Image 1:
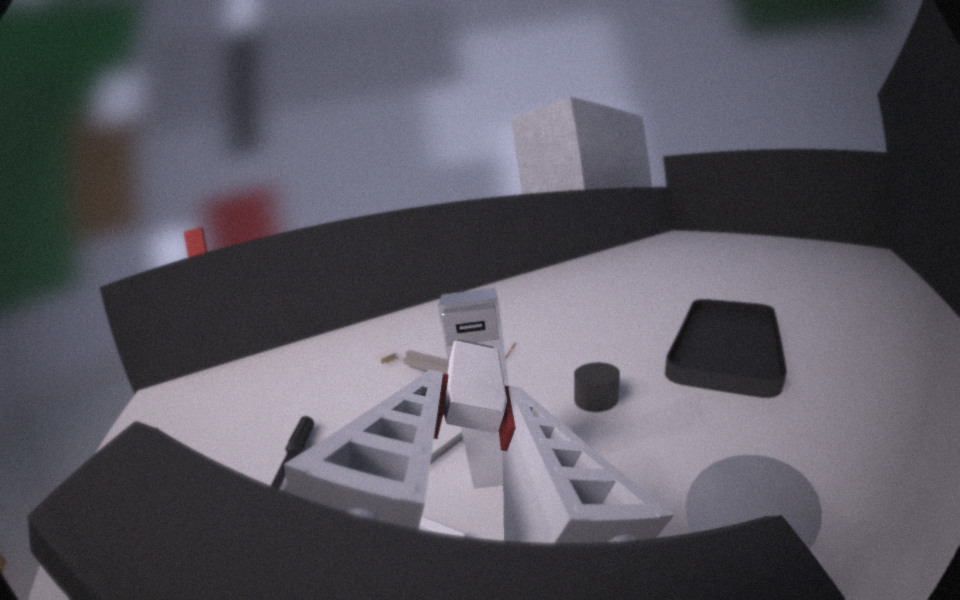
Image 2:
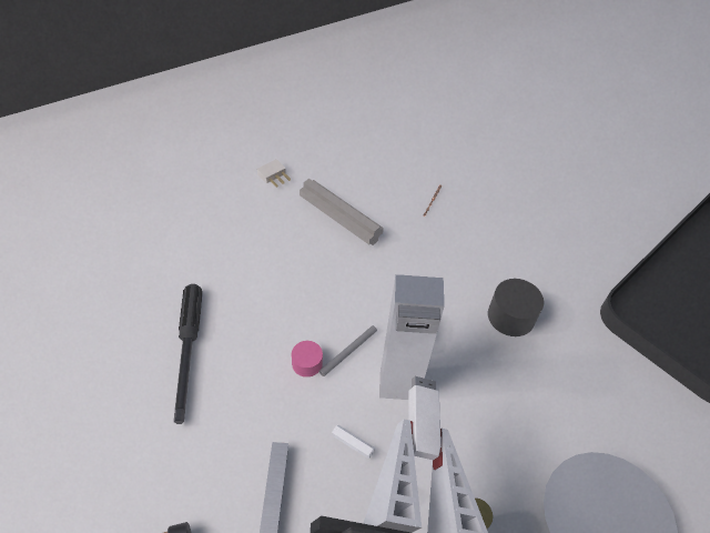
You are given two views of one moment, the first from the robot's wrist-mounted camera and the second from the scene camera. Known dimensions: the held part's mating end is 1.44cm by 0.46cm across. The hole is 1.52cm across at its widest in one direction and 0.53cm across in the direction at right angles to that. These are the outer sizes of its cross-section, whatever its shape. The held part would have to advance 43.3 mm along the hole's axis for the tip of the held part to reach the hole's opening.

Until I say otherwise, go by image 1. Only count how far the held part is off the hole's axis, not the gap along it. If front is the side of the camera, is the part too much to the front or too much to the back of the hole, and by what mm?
Too much to the front, 7.3 mm.
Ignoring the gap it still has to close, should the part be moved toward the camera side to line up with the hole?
No
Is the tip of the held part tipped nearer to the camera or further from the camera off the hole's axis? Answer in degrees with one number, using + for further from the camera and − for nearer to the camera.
0
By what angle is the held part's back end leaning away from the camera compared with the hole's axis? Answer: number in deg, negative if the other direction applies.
0
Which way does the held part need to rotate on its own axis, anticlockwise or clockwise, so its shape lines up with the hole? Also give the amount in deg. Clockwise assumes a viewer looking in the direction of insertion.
21 degrees anticlockwise
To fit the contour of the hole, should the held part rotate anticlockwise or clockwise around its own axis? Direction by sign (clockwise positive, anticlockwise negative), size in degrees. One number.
-21
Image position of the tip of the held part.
(473, 347)
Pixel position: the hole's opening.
(470, 327)
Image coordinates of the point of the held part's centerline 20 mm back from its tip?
(474, 371)
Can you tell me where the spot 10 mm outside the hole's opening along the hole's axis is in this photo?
(470, 334)
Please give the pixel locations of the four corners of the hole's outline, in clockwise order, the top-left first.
(455, 324), (484, 320), (486, 330), (456, 333)
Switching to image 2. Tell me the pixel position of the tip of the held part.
(423, 380)
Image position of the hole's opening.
(417, 325)
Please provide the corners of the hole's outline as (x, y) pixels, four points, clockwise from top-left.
(406, 322), (429, 324), (428, 328), (405, 326)
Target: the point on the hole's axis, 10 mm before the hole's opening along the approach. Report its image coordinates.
(417, 338)
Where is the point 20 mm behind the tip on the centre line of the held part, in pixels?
(424, 410)
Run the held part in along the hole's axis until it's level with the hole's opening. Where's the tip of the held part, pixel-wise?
(422, 320)
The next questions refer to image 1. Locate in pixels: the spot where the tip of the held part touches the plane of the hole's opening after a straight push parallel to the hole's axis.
(473, 313)
